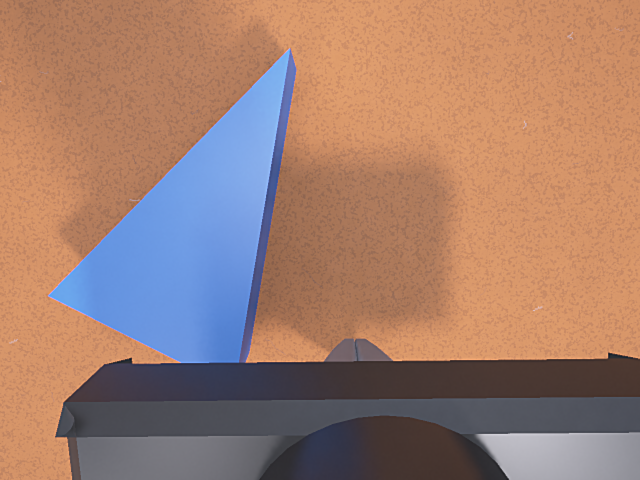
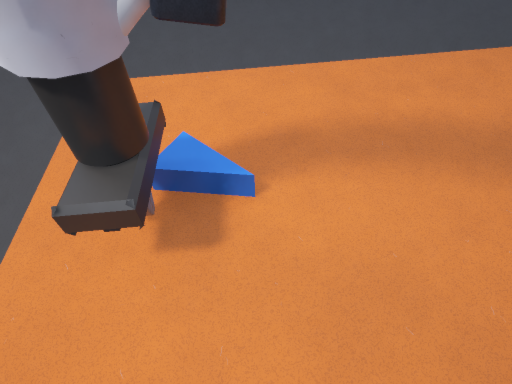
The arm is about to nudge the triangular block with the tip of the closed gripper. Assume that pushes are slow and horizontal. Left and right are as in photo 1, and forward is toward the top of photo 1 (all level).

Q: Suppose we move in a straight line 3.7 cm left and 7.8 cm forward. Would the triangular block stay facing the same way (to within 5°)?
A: No

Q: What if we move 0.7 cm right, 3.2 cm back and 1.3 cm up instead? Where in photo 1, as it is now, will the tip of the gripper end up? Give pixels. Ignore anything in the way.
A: (375, 459)

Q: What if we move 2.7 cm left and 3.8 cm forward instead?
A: (280, 258)

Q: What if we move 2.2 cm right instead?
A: (413, 359)
